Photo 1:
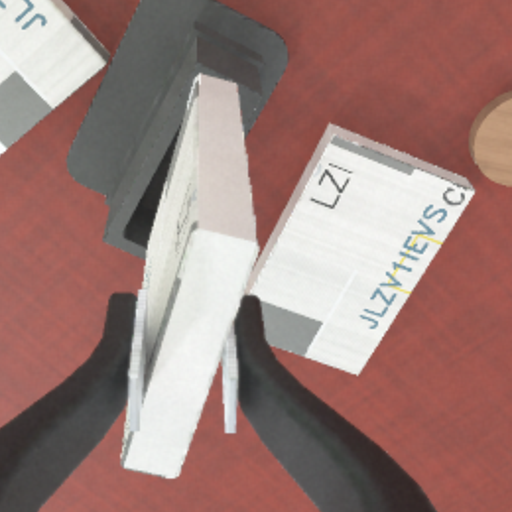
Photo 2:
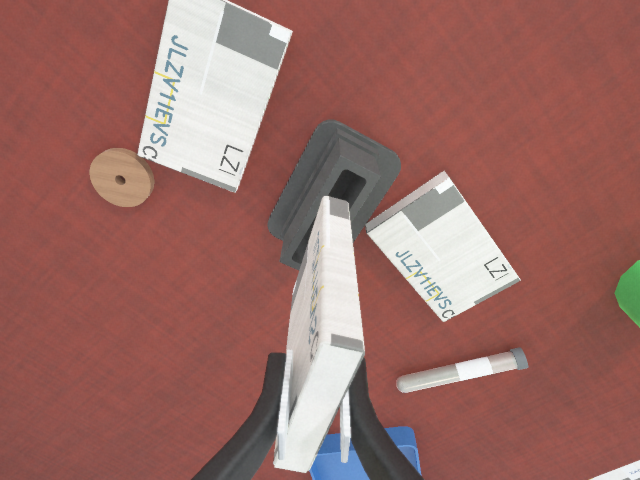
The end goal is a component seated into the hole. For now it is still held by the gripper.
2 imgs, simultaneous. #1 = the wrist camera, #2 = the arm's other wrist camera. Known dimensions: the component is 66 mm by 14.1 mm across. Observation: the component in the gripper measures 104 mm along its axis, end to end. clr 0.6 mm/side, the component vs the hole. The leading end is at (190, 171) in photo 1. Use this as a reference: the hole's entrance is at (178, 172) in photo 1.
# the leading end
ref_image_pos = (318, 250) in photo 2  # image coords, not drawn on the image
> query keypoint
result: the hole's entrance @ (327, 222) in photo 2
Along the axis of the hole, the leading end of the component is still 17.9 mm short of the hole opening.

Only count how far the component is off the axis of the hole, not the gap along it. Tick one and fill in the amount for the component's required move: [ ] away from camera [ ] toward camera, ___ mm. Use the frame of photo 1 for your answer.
Away from camera, 8.5 mm
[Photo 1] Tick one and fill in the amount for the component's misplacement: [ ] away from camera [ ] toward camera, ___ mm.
Toward camera, 8.5 mm
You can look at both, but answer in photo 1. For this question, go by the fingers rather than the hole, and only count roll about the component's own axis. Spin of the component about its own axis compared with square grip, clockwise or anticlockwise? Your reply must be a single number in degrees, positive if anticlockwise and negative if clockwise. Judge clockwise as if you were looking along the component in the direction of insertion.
-14
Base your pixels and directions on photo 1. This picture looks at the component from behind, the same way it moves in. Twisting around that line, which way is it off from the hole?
Counterclockwise.
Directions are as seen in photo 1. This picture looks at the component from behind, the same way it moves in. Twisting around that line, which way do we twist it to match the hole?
Clockwise.
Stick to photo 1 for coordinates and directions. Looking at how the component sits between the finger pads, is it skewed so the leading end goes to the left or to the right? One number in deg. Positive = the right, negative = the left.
1
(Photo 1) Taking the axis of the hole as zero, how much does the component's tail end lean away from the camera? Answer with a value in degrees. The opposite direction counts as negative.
0
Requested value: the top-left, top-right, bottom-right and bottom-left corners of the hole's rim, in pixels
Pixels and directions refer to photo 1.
(203, 82), (242, 101), (156, 252), (120, 236)
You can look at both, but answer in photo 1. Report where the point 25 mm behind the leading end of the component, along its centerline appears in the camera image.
(189, 204)
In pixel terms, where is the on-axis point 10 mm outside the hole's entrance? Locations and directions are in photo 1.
(178, 184)
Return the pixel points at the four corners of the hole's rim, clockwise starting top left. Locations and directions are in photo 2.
(344, 167), (368, 180), (312, 269), (290, 259)
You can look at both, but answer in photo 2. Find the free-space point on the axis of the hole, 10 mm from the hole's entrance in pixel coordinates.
(327, 230)
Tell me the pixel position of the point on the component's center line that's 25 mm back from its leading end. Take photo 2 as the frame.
(318, 276)
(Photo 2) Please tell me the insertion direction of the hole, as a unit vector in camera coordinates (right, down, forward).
[0.02, -0.50, 0.87]
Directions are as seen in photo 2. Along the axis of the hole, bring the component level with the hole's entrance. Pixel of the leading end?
(319, 234)
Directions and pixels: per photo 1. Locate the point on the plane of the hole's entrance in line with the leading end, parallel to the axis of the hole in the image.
(191, 150)
